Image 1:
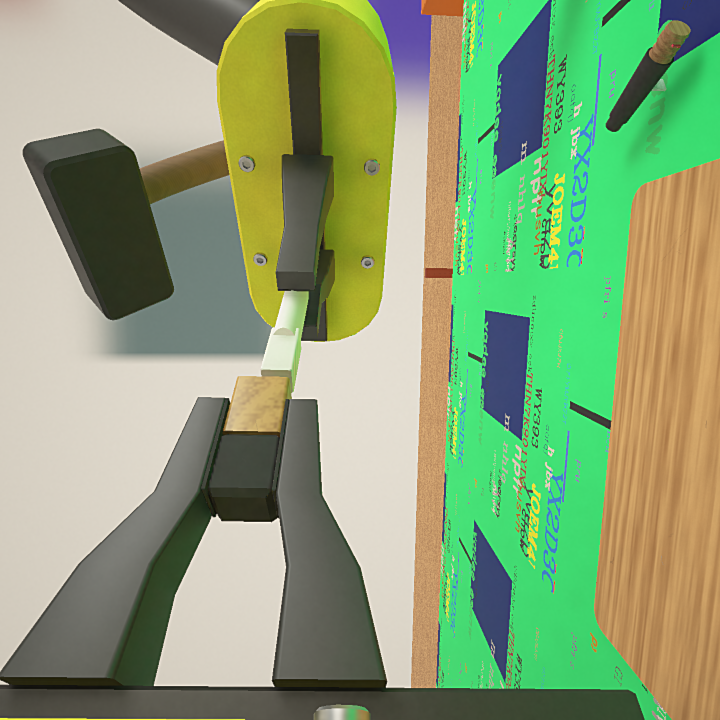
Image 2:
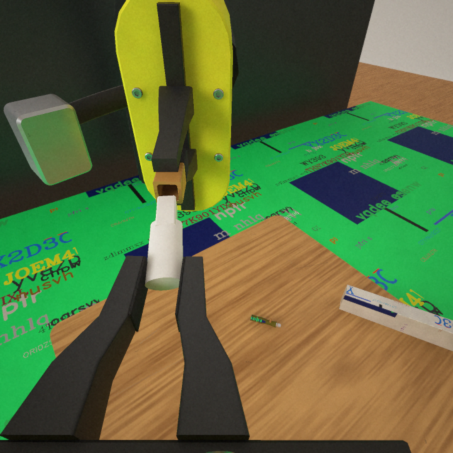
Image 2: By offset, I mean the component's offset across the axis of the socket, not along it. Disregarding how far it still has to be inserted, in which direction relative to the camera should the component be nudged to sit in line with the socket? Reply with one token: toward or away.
toward
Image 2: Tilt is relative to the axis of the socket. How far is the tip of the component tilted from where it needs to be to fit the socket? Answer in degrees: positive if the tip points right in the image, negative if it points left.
-6°
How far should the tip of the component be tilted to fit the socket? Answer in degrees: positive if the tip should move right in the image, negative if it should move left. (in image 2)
+6°
